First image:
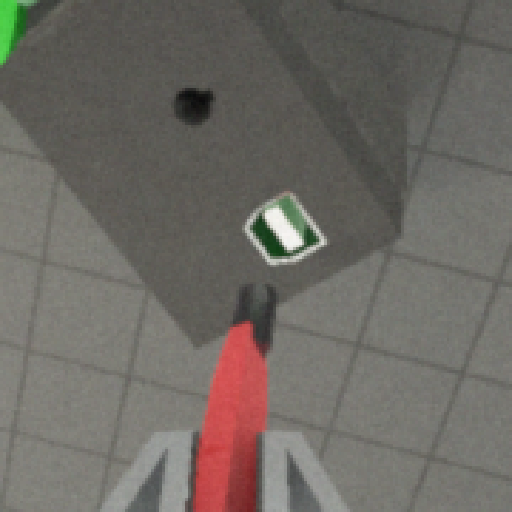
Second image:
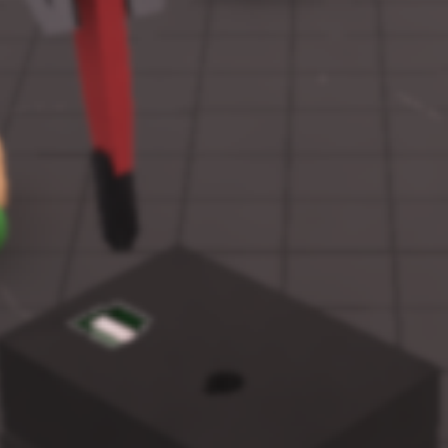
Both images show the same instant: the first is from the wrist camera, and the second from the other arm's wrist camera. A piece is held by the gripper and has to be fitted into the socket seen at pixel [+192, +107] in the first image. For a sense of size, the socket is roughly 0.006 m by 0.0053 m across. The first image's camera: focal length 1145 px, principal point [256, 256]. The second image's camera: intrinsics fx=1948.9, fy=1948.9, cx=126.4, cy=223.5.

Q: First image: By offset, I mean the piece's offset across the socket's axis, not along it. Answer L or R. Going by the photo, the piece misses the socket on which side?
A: R

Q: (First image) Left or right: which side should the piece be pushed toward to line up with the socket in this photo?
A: left

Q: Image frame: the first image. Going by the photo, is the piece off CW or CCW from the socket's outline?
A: It's off 11° CW.

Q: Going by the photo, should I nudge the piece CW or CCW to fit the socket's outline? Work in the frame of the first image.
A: Nudge it 11° CCW.

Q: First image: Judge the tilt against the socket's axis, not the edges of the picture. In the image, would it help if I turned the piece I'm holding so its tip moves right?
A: Yes

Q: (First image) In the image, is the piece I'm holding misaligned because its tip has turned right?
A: No

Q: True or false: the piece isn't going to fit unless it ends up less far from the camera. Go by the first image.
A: True
